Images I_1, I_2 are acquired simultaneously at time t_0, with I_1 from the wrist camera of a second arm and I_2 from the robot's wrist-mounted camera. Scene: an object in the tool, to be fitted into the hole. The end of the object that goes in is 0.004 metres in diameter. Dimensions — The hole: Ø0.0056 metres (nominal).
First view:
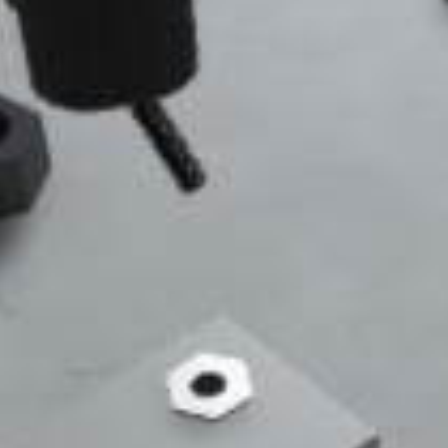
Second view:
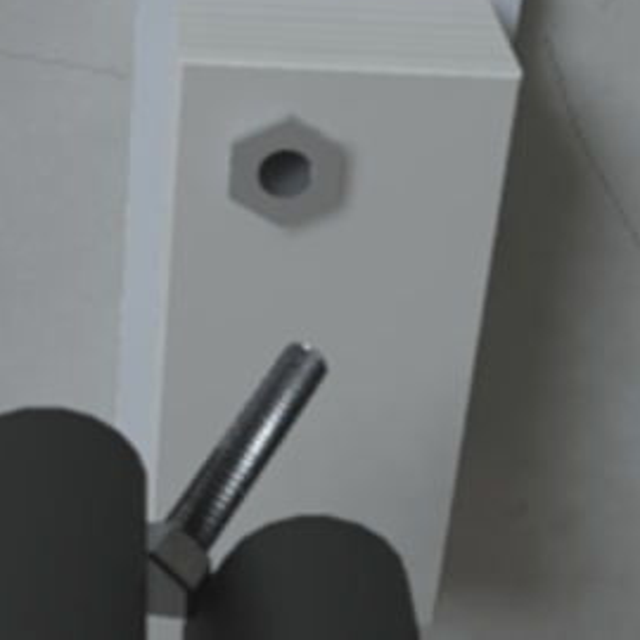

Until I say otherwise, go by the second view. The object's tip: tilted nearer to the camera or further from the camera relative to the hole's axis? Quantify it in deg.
nearer, 5.3°
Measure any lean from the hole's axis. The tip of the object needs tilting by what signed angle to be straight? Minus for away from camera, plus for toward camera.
-5.3°
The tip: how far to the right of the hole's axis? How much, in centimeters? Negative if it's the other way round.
-0.1
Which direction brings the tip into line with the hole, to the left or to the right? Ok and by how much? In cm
right, 0.1 cm
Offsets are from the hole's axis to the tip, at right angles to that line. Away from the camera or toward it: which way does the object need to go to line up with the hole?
away
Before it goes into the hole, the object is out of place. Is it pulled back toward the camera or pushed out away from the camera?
Pulled back
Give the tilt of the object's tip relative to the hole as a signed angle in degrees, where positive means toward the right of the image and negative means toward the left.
+32.2°
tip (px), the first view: x=196, y=186
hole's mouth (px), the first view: x=208, y=384
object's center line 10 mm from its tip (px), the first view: x=151, y=117
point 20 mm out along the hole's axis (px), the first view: x=197, y=274
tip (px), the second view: x=306, y=360
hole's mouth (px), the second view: x=285, y=174
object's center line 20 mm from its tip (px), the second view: x=179, y=545
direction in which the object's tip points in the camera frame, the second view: [0.51, -0.49, 0.70]
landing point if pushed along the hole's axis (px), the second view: x=277, y=156
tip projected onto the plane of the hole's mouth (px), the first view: x=215, y=374
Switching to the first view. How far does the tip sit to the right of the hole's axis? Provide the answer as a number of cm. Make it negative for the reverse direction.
0.1
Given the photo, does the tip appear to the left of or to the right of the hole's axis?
right
